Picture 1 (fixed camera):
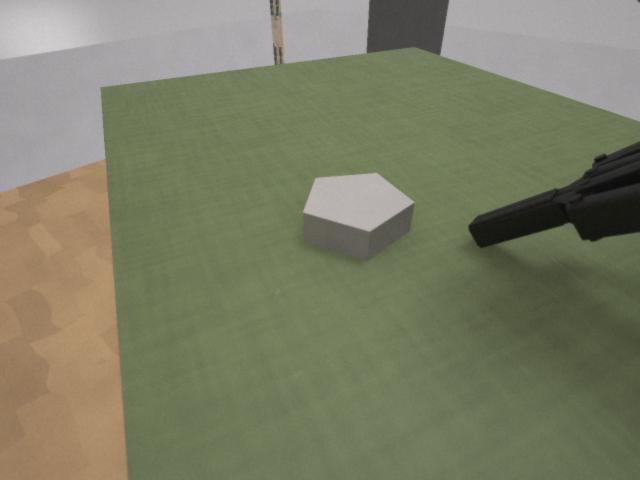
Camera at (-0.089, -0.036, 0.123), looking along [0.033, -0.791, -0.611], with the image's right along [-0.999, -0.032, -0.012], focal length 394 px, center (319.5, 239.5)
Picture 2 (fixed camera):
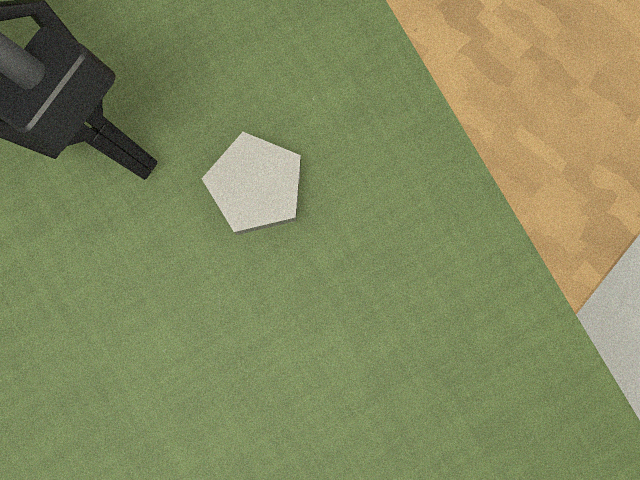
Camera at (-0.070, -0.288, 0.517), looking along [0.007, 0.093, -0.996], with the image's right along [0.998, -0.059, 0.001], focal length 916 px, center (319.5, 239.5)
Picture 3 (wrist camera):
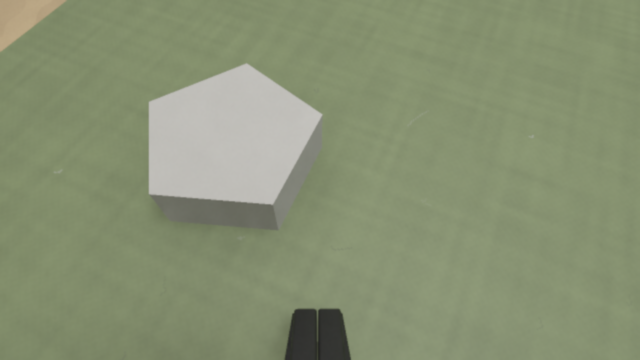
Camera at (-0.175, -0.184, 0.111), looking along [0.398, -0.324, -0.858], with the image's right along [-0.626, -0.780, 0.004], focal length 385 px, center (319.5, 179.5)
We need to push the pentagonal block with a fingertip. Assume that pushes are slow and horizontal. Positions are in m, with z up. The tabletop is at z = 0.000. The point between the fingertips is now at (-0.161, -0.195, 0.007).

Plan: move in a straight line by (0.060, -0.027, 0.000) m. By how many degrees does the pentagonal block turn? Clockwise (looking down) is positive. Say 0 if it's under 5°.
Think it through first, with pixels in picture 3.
The push goes from (317, 329) to (270, 133).
In picture 3, it goes mostly up.
The center of mass is at (234, 147). Projected to the push's height, it's at (235, 151).
The push's line passes right of the center of mass.
Pushing up, right of the center of mass, turns it counterclockwise.
Answer: -30

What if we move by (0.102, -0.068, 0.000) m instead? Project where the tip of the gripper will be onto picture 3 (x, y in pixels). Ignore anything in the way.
(292, 21)

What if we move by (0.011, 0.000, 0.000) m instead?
(291, 294)

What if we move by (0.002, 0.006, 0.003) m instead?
(294, 334)
